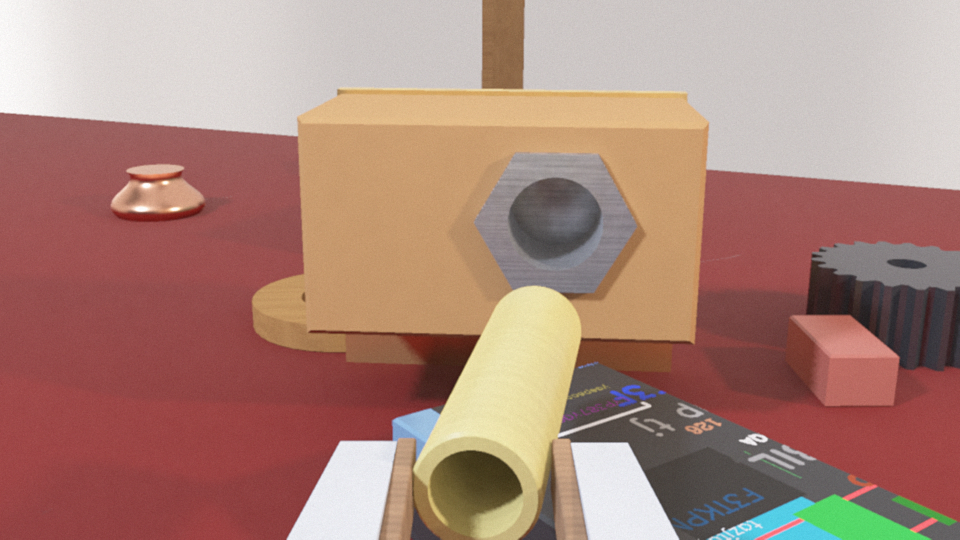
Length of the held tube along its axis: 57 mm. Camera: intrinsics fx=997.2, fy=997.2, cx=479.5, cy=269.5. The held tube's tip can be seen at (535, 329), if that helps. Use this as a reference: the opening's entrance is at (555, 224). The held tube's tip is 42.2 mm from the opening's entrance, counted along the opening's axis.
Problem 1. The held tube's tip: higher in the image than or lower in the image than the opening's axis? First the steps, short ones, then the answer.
Leading end at (535, 329), opening at (555, 224)
Gap along the axis ≈ 42.2 mm
Pushed straight in, it lands at (539, 262)
Its miss has a component of 38.2 px toward the bottom of the picture
Scale that way ≈ 4.68 px/mm
Offset = 38.2 / 4.68 = 8.2 mm
Answer: lower
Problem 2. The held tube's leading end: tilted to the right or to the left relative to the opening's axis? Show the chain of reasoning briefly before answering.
Leading end at (535, 329)
50 mm back along its center line: (485, 466)
If it were straight, that would be at (526, 468)
The difference has a component of 41.3 px to the left
At about 8.35 px/mm, that's 41.3 / 8.35 = 4.9 mm
Its tail end leans asin(4.9 / 50) = 6° that way, so its leading end points to the right
Answer: right
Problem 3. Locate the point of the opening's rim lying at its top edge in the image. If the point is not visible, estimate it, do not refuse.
(556, 177)
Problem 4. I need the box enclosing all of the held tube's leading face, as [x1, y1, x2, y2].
[490, 286, 580, 372]
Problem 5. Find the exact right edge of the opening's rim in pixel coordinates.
(603, 225)
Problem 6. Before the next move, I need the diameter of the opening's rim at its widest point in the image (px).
96 px
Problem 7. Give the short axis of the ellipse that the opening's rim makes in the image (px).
92 px
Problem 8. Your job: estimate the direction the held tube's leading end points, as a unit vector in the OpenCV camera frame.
[0.17, -0.27, 0.95]
